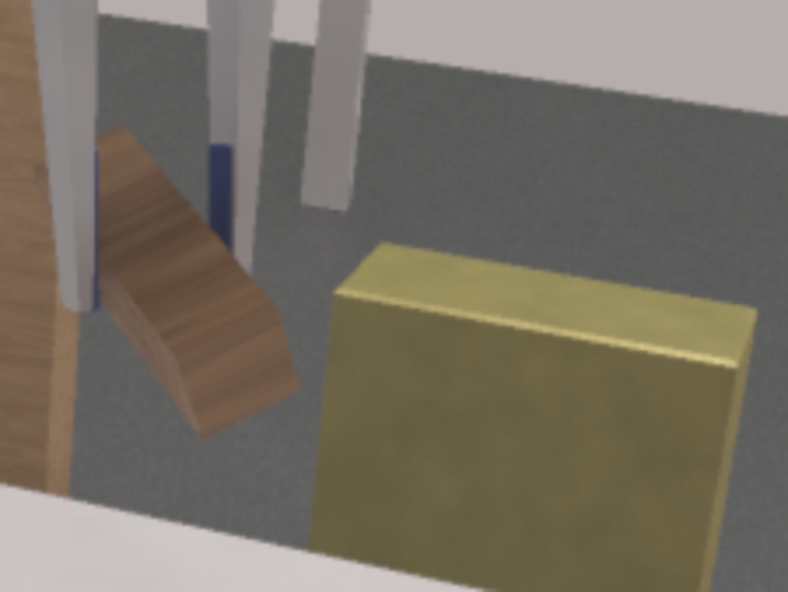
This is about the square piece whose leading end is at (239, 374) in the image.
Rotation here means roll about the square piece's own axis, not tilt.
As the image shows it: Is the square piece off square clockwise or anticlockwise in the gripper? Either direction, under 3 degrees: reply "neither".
Anticlockwise

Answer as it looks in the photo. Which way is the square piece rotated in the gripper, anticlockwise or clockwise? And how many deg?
25 degrees anticlockwise
